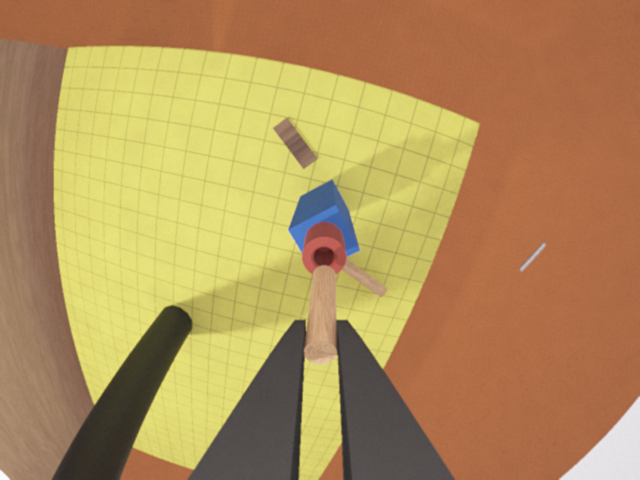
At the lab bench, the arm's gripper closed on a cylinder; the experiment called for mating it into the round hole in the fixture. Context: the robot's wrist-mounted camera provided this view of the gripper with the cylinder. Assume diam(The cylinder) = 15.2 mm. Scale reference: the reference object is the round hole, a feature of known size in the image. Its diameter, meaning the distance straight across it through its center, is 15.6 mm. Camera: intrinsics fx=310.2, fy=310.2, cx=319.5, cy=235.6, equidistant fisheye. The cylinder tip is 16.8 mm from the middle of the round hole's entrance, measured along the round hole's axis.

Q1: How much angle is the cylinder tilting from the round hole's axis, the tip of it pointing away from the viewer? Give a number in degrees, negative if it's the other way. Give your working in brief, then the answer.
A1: If it were straight, the cylinder would be seen about 27° from end-on
It's seen about 28° from end-on
Its rear end leans 28 - 27 = 1° away from the viewer, so its tip points toward the viewer
=> -1
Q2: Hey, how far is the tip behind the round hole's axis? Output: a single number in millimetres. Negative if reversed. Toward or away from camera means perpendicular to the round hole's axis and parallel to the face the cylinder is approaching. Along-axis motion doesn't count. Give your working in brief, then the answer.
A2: Tip at [324, 275], round hole at [324, 257]
Gap along the axis ≈ 16.8 mm
Pushed straight in, it lands at [324, 264]
Its miss has a component of 7.1 px away from the viewer
Scale that way ≈ 1.27 px/mm
Offset = 7.1 / 1.27 = 5.6 mm
=> 5.6
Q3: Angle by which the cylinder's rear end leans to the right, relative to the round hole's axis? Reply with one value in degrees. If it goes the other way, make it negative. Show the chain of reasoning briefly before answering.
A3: Tip at [324, 275]
50 mm back along its center line: [322, 319]
If it were straight, that would be at [323, 318]
The difference has a component of 1.7 px to the left
At about 1.9 px/mm, that's 1.7 / 1.9 = 0.9 mm
Its rear end leans asin(0.9 / 50) = 1° that way, so its tip points to the right
=> -1
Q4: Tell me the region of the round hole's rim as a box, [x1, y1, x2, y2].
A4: [313, 247, 335, 267]
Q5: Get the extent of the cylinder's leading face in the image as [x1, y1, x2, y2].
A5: [312, 265, 335, 285]
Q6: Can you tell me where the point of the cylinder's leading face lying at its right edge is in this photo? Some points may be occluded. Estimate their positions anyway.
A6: [335, 275]
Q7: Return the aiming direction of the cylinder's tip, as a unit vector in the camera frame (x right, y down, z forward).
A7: [0.04, -0.36, 0.93]
